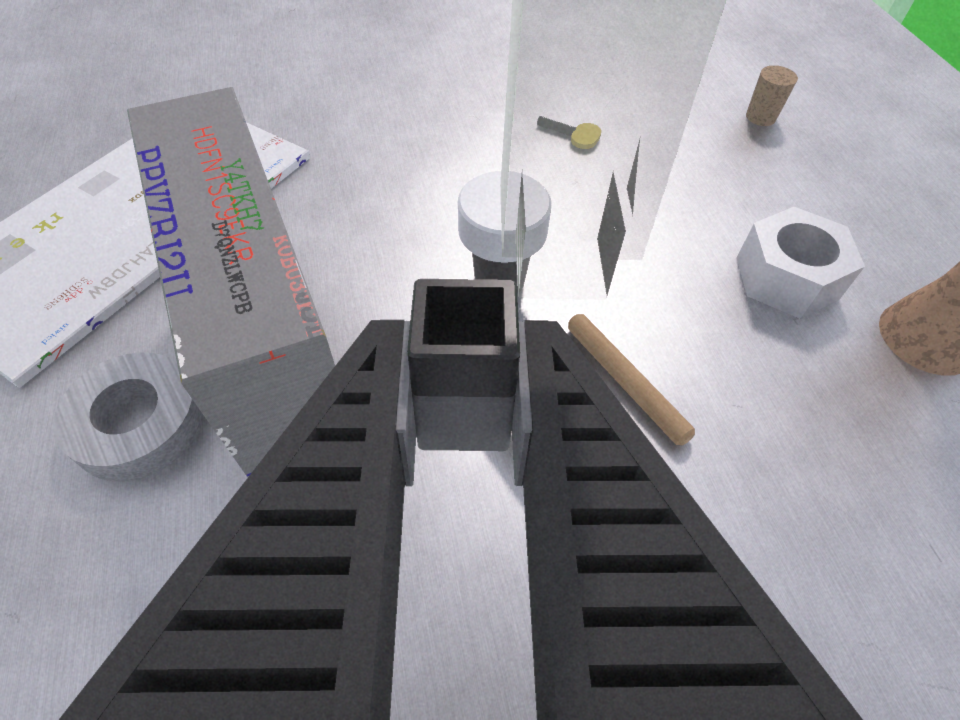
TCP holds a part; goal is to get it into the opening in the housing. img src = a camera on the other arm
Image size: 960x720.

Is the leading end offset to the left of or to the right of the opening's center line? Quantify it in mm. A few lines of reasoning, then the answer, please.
Leading end at [558, 269], opening at [464, 314]
Gap along the axis ≈ 8.8 mm
Pushed straight in, it lands at [550, 320]
Its miss has a component of 86.1 px to the right
Scale that way ≈ 7.66 px/mm
Offset = 86.1 / 7.66 = 11.2 mm
Answer: right, 11.2 mm
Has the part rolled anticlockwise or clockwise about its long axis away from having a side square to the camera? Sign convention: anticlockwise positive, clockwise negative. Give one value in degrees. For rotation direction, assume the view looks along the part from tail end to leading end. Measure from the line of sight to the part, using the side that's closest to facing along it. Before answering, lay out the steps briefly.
Across its leading end, its midline runs from [518, 268] to [598, 270]
Square to the camera, that would run from [519, 263] to [599, 276]
So it's rolled about 11° anticlockwise
Answer: 11
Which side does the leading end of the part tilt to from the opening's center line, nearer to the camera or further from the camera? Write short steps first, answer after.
Leading end at [558, 269]
20 mm back along its center line: [586, 115]
If it were straight, that would be at [584, 112]
The difference has a component of 3.2 px nearer to the camera
At about 5.6 px/mm, that's 3.2 / 5.6 = 0.6 mm
Its tail end leans asin(0.6 / 20) = 2° that way, so its leading end points further from the camera
Answer: further
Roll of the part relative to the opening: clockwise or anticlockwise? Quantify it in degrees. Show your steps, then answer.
Across its leading end, its midline runs from [518, 268] to [598, 270]
Matched to the opening, that would run from [518, 268] to [598, 270]
So it's rolled about 0°
Answer: 0 degrees
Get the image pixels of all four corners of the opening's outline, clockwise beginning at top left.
[426, 285], [503, 287], [505, 345], [422, 344]
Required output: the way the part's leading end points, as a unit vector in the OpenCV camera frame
[-0.03, 0.60, 0.80]
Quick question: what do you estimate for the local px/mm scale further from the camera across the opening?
5.6
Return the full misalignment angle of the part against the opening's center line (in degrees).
2 degrees
